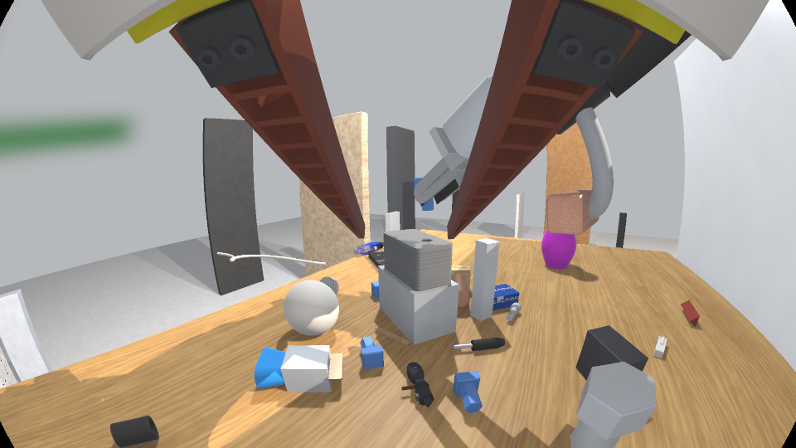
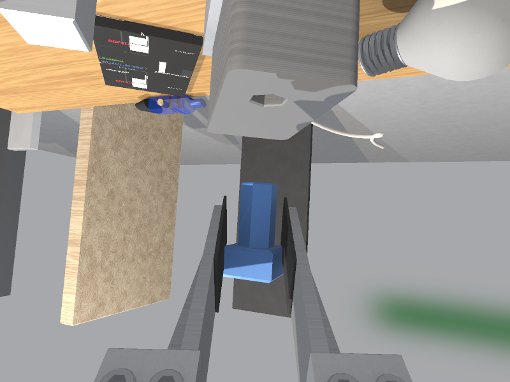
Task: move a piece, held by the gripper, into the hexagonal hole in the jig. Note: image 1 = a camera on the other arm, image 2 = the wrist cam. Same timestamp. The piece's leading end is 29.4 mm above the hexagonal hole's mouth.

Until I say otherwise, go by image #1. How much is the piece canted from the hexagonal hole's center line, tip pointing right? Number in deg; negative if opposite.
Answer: 2.4
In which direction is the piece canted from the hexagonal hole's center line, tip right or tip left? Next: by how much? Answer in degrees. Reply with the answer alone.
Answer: 2.4 degrees right
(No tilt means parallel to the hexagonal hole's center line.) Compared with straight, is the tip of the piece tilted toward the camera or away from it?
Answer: The tip is tilted 2.9° toward the camera.
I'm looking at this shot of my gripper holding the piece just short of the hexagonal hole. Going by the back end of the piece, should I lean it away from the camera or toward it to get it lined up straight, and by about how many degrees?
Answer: Toward the camera, 2.9°
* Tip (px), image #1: [427, 210]
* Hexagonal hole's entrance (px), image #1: [425, 240]
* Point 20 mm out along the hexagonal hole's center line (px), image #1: [426, 220]
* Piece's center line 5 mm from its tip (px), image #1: [427, 205]
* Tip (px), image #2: [259, 183]
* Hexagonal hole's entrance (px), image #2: [268, 100]
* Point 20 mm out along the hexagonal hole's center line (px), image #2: [265, 156]
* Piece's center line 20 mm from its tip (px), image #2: [256, 241]
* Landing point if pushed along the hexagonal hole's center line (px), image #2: [264, 99]
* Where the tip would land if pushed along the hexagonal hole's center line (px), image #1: [427, 240]
